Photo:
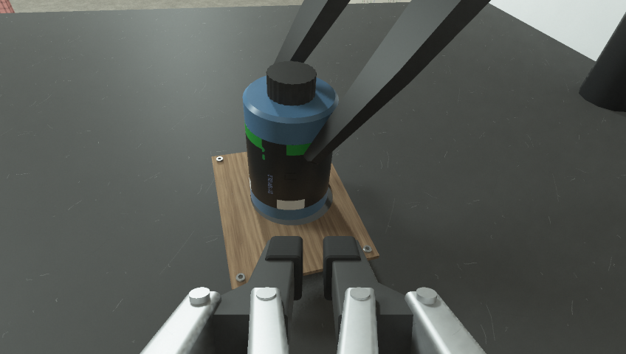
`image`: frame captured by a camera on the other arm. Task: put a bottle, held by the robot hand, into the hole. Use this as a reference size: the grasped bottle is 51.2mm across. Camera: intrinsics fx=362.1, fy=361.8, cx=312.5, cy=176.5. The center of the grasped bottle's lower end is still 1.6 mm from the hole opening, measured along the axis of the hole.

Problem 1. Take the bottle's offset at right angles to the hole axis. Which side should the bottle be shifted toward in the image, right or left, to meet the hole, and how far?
Right, 2 mm
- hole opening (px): (292, 193)
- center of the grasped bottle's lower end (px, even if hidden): (289, 192)
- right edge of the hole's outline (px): (332, 194)
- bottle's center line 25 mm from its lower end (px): (289, 164)
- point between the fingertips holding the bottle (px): (283, 132)
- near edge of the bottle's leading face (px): (288, 219)
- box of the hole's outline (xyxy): [250, 166, 332, 225]
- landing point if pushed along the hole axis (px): (289, 194)
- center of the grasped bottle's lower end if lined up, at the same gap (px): (292, 191)
